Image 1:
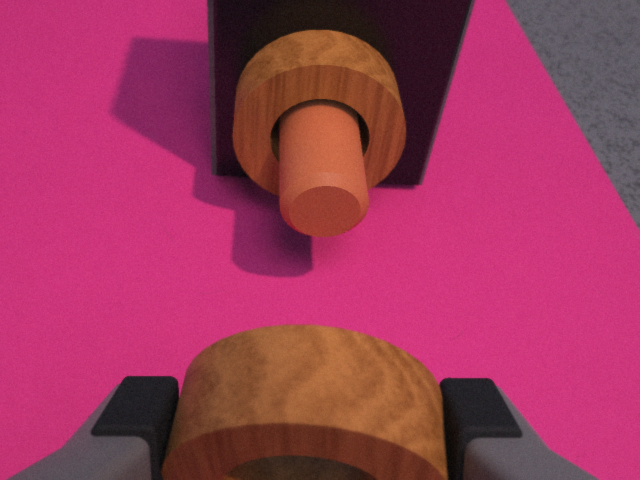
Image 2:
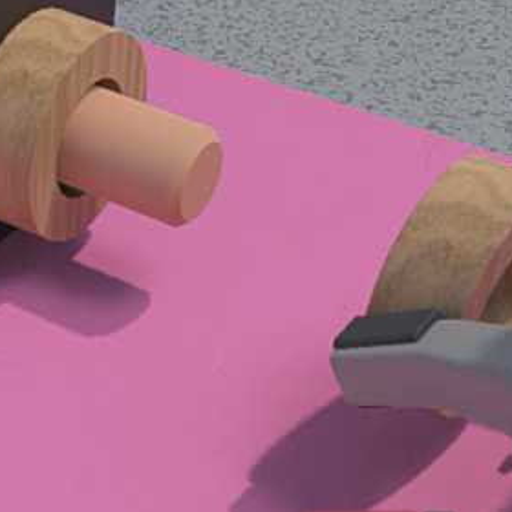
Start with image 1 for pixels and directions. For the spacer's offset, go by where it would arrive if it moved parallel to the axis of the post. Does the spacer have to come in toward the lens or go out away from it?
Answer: out
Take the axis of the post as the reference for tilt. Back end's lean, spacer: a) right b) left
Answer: b
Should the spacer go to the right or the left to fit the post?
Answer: It should go to the right.
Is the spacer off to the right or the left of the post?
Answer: It's off to the left.
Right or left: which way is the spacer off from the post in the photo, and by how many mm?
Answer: Left, 4.3 mm
